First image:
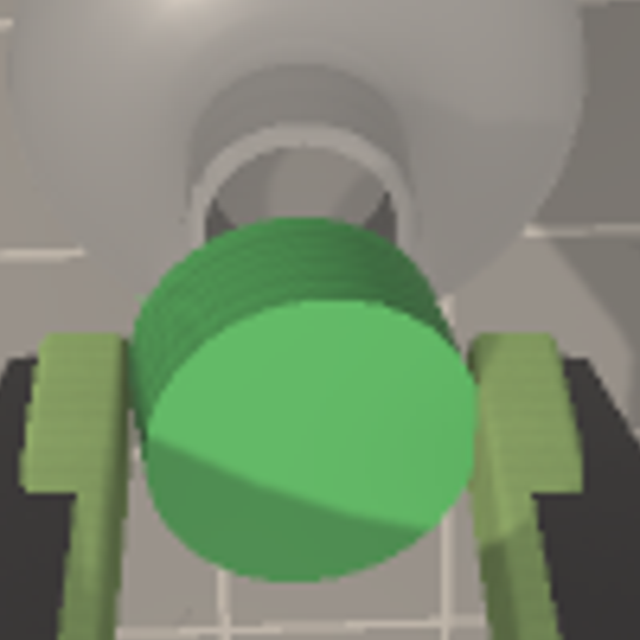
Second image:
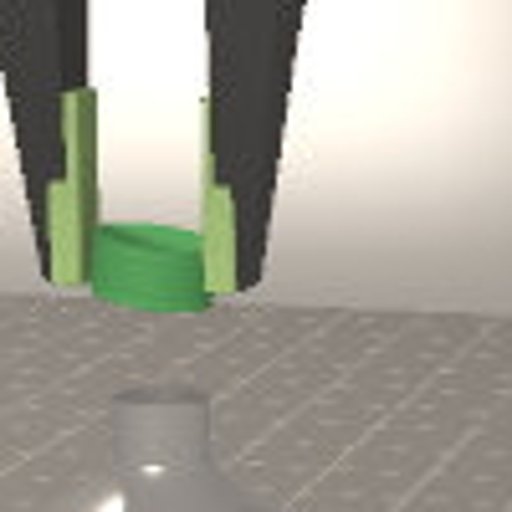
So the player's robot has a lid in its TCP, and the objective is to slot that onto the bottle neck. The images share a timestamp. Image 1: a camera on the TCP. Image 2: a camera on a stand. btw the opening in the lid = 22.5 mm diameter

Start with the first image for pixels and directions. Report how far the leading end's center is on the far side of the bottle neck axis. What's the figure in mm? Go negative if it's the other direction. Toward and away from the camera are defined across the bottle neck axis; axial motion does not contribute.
0.0

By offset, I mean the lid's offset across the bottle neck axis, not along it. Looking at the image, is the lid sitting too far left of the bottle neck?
Yes

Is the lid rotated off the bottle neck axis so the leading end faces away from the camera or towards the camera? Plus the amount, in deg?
0 deg

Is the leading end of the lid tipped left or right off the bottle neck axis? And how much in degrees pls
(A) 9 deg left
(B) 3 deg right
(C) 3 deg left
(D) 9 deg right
A

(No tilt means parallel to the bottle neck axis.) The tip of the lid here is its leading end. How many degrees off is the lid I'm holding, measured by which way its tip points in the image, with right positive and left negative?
-9°
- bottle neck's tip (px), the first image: [301, 232]
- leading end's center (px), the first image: [286, 356]
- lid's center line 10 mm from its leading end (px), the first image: [308, 426]
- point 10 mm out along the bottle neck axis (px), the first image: [303, 290]
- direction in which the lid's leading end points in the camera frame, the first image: [-0.15, -0.54, 0.83]
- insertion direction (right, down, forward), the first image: [0.00, -0.54, 0.84]
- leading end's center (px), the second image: [150, 297]
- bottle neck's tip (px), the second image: [159, 395]
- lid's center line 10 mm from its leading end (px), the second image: [156, 249]
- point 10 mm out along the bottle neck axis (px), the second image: [158, 347]
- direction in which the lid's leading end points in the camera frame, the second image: [-0.15, 0.94, 0.30]
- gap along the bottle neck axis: 20.4 mm
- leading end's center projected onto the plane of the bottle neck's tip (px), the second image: [152, 394]
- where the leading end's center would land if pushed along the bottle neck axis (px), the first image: [283, 232]

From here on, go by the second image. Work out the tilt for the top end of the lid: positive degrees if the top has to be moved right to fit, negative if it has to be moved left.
-8°

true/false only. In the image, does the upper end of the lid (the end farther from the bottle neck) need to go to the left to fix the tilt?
true

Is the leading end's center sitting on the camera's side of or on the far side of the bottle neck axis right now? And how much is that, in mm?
0.5 mm to the far side
